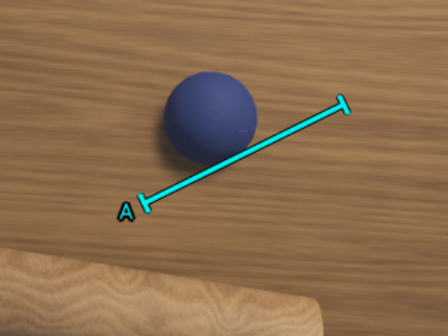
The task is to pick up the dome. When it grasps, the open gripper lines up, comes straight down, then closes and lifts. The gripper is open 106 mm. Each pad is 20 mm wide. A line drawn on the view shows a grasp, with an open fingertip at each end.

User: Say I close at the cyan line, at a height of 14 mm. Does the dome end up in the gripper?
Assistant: No.
